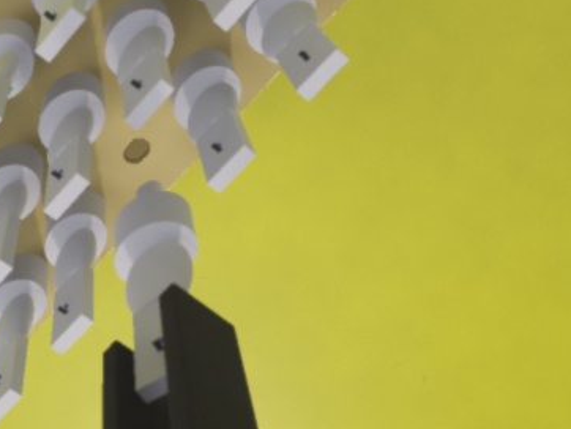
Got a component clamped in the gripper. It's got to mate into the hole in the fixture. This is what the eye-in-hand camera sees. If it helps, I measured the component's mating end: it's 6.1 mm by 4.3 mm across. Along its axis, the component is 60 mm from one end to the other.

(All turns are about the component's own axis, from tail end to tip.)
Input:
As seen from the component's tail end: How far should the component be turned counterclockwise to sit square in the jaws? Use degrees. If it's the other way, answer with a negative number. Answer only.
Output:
+17
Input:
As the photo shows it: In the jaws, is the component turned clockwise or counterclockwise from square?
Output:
Clockwise
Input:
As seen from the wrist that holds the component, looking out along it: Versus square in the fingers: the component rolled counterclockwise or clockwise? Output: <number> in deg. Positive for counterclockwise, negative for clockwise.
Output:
-17
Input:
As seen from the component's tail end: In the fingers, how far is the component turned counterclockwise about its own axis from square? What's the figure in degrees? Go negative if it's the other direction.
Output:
-17
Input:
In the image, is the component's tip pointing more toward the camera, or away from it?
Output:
Away
